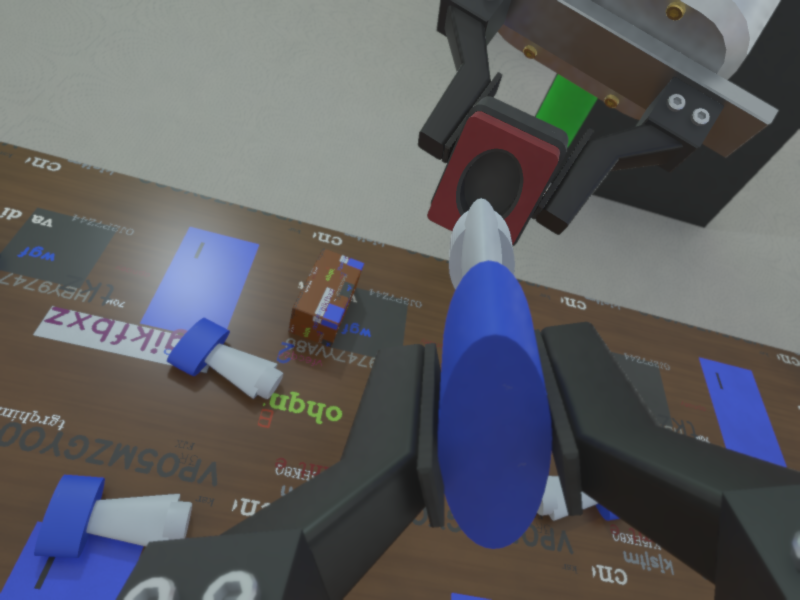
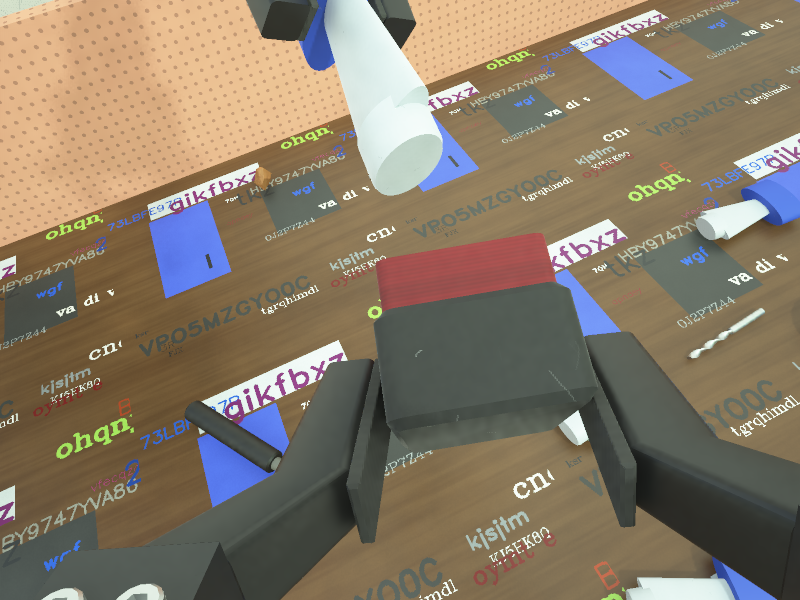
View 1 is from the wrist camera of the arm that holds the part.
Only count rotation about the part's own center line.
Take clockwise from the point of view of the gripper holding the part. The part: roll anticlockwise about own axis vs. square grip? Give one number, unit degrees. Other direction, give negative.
-7
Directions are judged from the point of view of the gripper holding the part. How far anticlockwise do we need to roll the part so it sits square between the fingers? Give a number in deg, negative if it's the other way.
7
